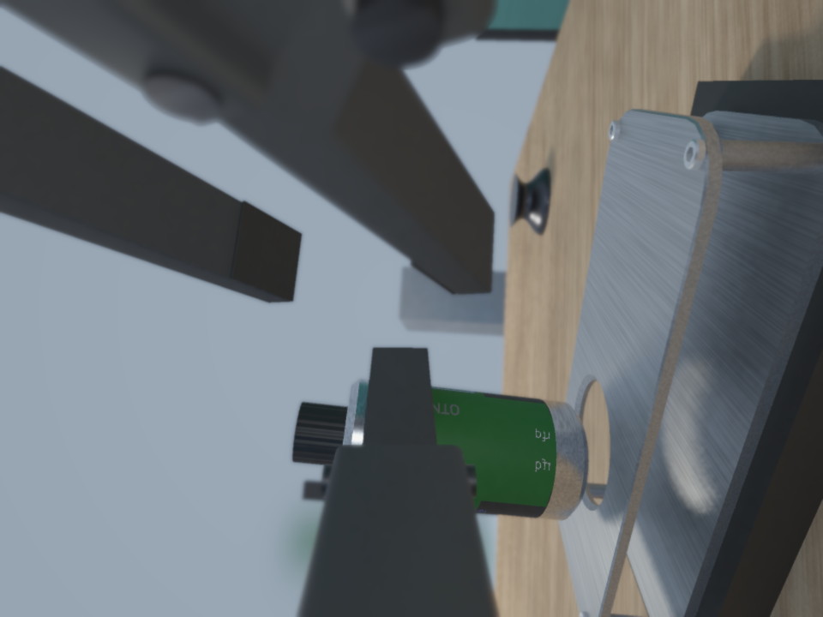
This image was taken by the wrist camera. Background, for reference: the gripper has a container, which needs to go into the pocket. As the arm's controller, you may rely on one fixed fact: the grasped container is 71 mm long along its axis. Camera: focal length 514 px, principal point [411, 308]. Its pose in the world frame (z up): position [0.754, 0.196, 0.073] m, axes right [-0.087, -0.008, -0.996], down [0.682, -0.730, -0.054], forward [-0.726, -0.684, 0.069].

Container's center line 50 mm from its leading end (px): [381, 440]
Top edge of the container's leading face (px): [567, 409]
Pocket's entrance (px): [588, 440]
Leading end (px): [566, 459]
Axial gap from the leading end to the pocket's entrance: 7 mm

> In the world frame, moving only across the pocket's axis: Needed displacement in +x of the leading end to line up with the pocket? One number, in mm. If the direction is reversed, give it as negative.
-6

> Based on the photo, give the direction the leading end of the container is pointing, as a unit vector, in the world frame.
[-0.06, -0.16, -0.99]
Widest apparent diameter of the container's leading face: 103 px
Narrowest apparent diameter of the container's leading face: 40 px
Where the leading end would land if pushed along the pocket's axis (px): [591, 461]
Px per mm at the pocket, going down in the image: 3.8

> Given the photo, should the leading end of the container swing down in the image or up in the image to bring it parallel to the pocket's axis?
Up

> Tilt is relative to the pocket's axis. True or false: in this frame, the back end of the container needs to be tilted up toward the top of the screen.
False
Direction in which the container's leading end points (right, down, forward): [0.99, 0.13, 0.09]
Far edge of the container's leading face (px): [548, 457]
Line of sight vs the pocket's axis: 74.6°

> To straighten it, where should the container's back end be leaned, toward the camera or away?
It should be leaned away from the camera.

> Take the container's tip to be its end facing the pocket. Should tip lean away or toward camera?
toward

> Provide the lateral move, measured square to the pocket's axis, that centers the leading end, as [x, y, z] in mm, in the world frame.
[-5.8, 1.2, 0.0]
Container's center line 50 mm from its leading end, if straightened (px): [381, 446]

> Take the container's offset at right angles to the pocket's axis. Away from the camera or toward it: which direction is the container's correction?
Away from the camera.

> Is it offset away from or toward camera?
Toward
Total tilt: 9.8°
